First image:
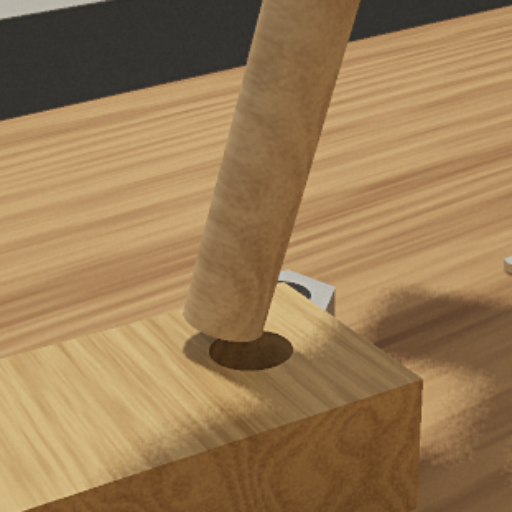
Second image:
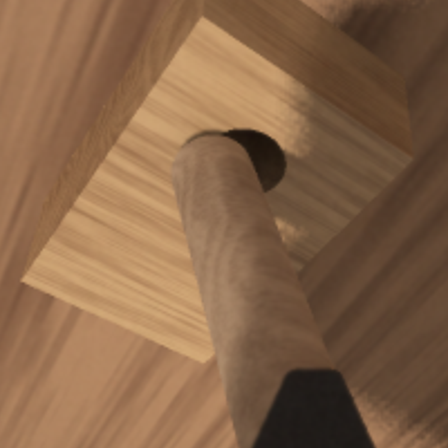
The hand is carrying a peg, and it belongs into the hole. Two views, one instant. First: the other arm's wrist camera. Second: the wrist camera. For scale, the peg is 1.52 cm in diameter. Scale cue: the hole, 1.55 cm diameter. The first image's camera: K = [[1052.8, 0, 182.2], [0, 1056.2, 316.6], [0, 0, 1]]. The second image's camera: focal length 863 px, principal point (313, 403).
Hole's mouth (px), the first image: (250, 349)
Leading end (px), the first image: (222, 321)
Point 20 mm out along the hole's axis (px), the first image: (247, 249)
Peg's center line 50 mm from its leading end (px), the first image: (296, 54)
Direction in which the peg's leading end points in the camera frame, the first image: [-0.23, 0.88, 0.41]
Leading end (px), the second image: (212, 173)
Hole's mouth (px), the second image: (245, 163)
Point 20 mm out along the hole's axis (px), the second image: (239, 235)
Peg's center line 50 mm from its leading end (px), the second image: (265, 339)
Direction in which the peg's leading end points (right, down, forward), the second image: [-0.24, -0.67, 0.71]
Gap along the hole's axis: 4.2 mm
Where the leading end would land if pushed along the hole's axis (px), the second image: (213, 159)
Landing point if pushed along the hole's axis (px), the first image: (223, 342)
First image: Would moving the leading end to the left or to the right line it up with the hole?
Right
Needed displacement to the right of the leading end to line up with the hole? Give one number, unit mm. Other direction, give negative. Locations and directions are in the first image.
4.9
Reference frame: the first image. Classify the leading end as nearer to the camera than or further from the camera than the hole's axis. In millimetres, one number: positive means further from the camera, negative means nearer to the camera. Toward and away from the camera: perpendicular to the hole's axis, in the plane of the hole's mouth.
3.3
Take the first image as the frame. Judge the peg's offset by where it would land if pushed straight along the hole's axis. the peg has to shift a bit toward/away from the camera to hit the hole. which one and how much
toward, 3.3 mm
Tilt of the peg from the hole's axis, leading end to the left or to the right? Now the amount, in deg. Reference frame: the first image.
Left, 17°
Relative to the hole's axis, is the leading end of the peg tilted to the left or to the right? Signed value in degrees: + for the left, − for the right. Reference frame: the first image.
17
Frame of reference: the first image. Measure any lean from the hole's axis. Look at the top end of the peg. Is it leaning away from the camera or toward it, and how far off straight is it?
Away from the camera, 3 degrees
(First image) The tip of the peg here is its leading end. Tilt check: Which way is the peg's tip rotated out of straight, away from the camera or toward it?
The tip is rotated 3° toward the camera.
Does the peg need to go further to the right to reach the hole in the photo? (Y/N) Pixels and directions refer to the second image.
Y
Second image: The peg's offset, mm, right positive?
-6.0 mm
